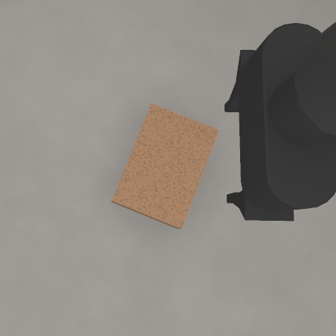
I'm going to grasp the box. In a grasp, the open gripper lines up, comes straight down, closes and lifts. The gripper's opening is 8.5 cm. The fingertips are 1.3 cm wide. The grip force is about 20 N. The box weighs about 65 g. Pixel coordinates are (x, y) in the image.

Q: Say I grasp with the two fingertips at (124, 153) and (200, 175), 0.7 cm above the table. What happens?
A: It's held firmly, and lifts cleanly.
